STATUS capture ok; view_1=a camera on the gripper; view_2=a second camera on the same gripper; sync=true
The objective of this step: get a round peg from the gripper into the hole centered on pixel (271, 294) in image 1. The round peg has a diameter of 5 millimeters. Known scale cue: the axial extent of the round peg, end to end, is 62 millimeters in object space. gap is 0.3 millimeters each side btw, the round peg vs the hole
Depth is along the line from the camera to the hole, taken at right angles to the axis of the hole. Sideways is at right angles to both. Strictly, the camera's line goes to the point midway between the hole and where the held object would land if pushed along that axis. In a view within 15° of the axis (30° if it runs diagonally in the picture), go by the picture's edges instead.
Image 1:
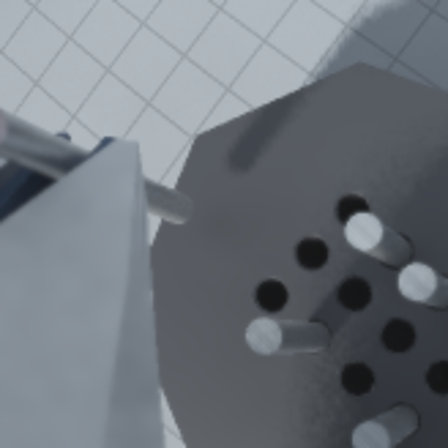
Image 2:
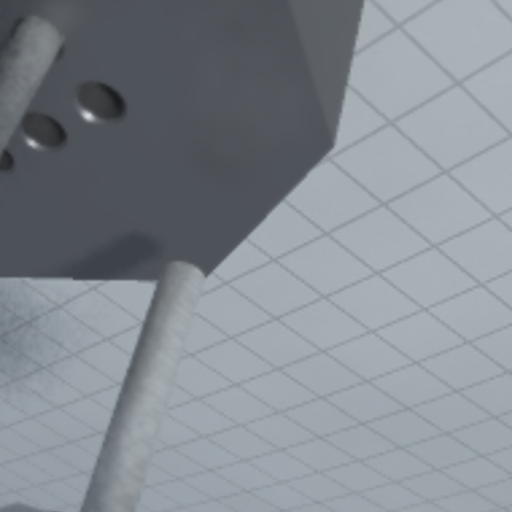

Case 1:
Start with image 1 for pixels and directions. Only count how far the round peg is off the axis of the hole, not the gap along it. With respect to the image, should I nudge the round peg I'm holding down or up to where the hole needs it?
down
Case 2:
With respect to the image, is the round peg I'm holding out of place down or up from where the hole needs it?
up
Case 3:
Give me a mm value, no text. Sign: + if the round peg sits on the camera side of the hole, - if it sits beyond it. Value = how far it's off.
-16.2
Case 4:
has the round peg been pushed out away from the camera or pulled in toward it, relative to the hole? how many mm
pushed out away from the camera, 16.2 mm
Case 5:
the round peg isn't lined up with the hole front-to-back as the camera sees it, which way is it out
back, away from the camera
